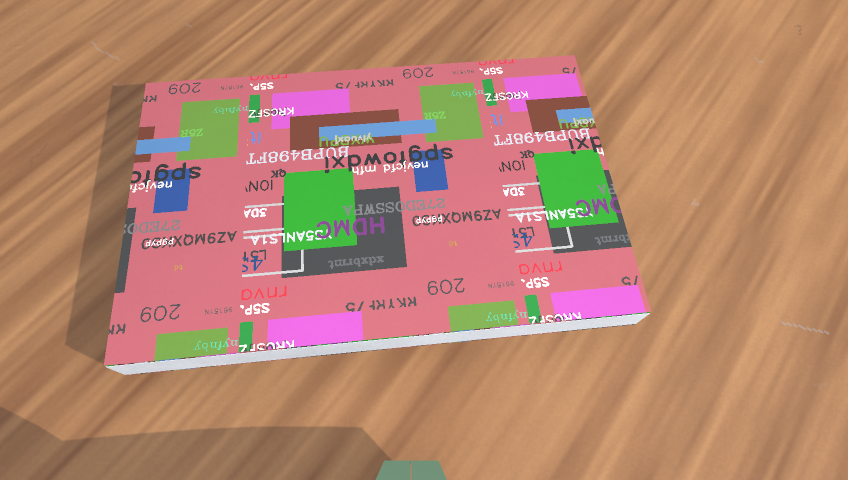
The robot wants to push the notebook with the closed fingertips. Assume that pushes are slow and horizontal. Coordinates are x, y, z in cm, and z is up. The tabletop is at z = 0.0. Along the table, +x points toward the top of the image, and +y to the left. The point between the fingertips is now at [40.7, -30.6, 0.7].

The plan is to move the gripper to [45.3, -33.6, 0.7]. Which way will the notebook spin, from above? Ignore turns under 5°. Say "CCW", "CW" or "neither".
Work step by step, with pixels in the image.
The push goes from [411, 476] to [530, 280].
In the image, it goes mostly up.
The center of mass is at [376, 197].
The push's line passes right of the center of mass.
Pushing up, right of the center of mass, turns it counterclockwise.
Answer: CCW

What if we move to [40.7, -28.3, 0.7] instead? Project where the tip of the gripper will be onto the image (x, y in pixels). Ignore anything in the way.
[307, 476]

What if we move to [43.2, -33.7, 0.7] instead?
[541, 363]

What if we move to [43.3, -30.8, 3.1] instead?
[420, 331]
